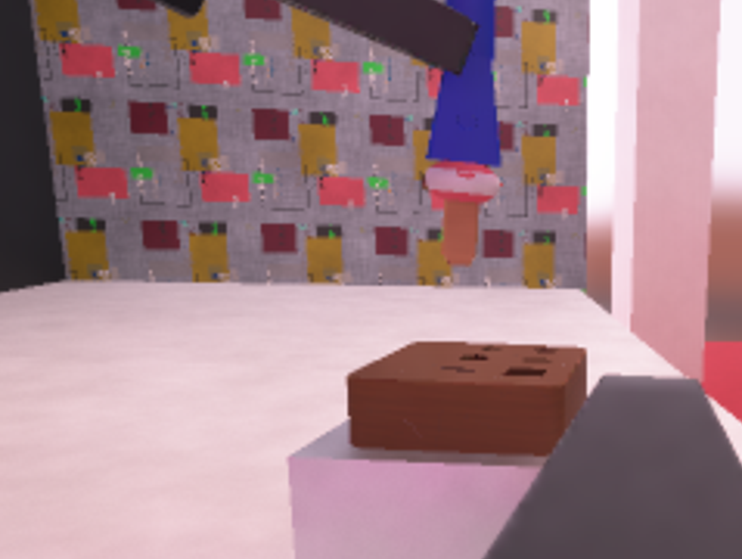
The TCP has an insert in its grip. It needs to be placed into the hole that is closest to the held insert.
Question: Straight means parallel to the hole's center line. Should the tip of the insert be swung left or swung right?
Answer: It should be swung right.
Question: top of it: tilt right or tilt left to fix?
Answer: left
